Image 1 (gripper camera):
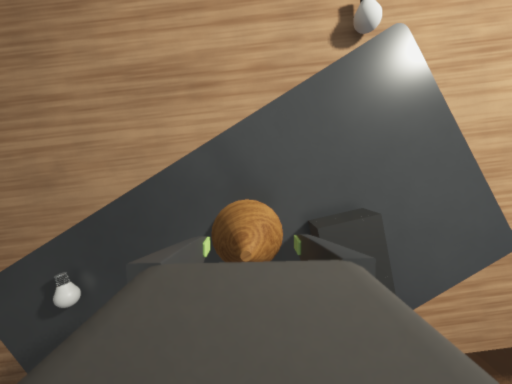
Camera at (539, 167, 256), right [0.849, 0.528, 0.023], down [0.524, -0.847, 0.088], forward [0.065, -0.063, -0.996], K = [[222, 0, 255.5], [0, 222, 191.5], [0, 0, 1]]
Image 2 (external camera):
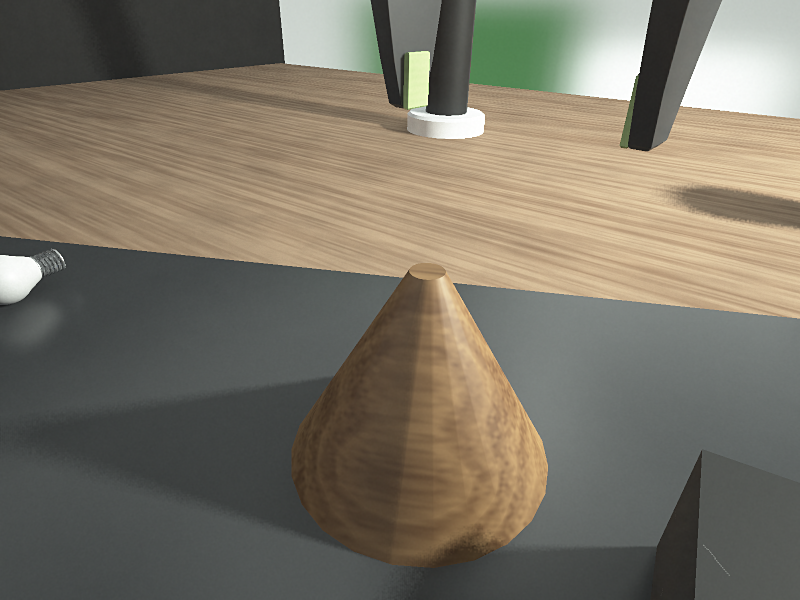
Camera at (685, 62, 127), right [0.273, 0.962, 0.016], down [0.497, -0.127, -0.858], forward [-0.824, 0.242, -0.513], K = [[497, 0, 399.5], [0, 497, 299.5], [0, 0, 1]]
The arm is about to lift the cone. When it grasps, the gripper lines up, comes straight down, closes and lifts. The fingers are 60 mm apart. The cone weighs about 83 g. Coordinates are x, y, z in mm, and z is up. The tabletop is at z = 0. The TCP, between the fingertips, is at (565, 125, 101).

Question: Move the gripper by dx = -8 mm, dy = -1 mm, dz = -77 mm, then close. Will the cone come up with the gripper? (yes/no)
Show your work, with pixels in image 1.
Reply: Open fingertips: (216, 217) and (272, 216)
Their height above the table: 24 mm
Way in: clear.
The fingers overlap it by 11 mm from their tips.
They meet a corner or a slope.
That's too steep for friction to hold.
Answer: no

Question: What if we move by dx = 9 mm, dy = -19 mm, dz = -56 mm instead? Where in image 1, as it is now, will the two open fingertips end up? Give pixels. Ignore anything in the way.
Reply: (218, 246) and (280, 245)

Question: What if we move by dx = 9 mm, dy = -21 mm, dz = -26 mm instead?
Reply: (212, 260) and (283, 258)
